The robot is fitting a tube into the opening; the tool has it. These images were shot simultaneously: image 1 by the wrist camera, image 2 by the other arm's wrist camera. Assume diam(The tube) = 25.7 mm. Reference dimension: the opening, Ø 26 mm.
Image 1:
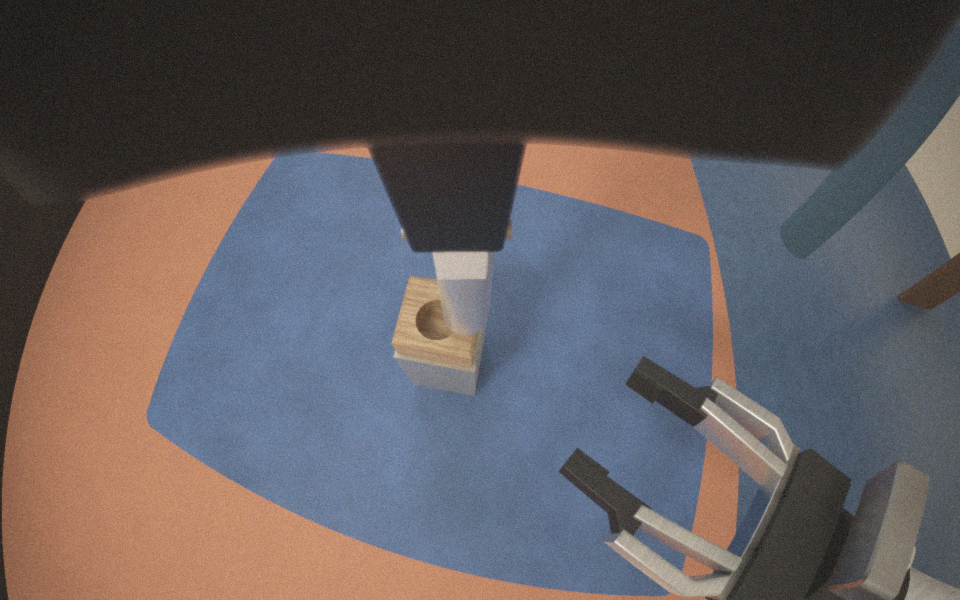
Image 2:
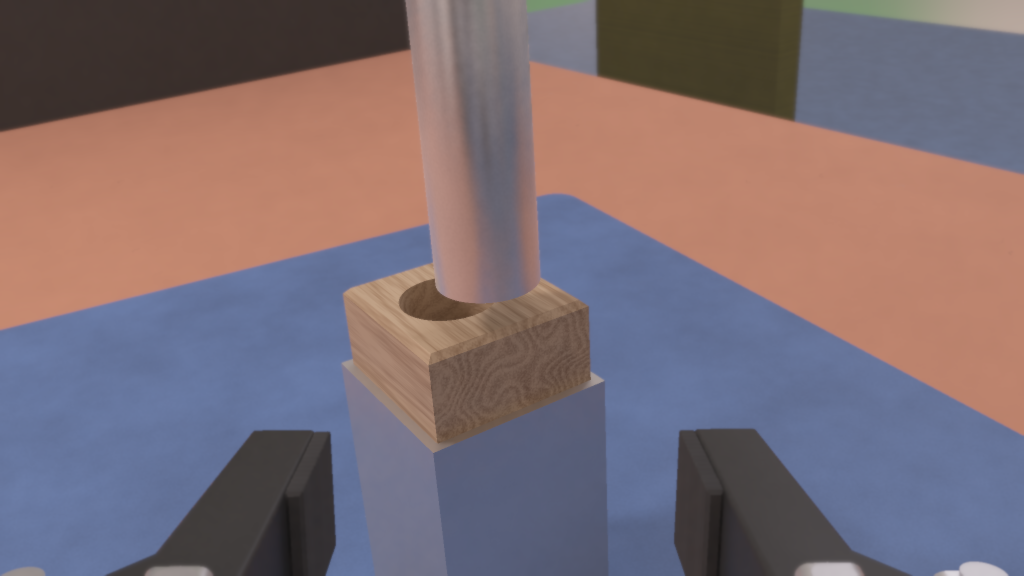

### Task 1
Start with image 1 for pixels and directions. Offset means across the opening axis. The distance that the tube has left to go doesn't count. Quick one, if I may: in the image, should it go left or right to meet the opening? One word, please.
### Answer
left

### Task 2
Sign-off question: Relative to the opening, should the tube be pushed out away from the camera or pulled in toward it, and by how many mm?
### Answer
Out away from the camera, 3.4 mm
